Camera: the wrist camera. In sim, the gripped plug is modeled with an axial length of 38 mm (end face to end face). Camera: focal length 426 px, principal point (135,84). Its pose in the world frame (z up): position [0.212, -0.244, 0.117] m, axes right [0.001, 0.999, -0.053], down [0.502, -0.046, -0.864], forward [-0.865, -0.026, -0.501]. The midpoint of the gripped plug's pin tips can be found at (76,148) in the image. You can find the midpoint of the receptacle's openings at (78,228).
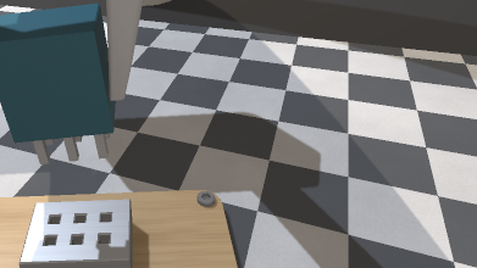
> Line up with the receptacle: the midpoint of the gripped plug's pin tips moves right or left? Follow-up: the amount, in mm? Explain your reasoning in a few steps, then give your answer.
Tip at (76,148), receptacle at (78,228)
Gap along the axis ≈ 27.6 mm
Pushed straight in, it lands at (87,218)
Its miss has a component of 9.7 px right
Scale that way ≈ 3.32 px/mm
Offset = 9.7 / 3.32 = 2.9 mm
So: Left, 2.9 mm
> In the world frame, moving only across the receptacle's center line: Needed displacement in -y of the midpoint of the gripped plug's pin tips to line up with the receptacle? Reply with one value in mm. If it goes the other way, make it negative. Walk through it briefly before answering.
Move right ≈ -2.9 mm, along [-0.23, 0.97, 0.00]
Move away from the camera ≈ -3.0 mm, along [-0.97, -0.23, 0.00]
y: -2.9 × 0.97 + -3.0 × -0.23 = -2.1 mm
So: +2.1
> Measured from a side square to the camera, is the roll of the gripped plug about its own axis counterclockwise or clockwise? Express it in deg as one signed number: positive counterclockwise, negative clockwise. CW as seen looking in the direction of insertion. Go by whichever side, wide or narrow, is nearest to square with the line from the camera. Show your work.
Across its tip, its midline runs from (43,151) to (108,145)
Square to the camera, that would run from (43,157) to (108,139)
So it's rolled about 16° clockwise
So: -16
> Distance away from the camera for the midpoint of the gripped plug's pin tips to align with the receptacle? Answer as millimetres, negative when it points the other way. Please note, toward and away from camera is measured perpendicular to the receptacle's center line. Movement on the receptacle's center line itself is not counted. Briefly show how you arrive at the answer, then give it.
Tip at (76,148), receptacle at (78,228)
Gap along the axis ≈ 27.6 mm
Pushed straight in, it lands at (87,218)
Its miss has a component of 7.5 px away from the camera
Scale that way ≈ 2.49 px/mm
Offset = 7.5 / 2.49 = 3.0 mm
So: -3.0
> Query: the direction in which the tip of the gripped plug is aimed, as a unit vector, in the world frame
[-0.03, 0.07, -1.00]
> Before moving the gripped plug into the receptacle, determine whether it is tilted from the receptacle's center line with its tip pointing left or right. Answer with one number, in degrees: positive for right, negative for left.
+4
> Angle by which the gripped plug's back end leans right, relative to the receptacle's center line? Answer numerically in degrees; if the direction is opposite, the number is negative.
-4
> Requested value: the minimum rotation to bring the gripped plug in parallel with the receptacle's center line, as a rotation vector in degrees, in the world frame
[-4, -2, 0]
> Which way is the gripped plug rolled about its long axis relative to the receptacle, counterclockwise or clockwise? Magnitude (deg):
0 deg
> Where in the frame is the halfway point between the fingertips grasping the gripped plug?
(56,95)
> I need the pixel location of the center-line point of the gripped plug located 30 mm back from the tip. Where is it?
(51,53)
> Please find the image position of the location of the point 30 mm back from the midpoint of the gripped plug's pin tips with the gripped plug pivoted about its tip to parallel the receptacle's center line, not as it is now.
(60,50)
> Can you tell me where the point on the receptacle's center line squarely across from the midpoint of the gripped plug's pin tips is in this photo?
(66,157)
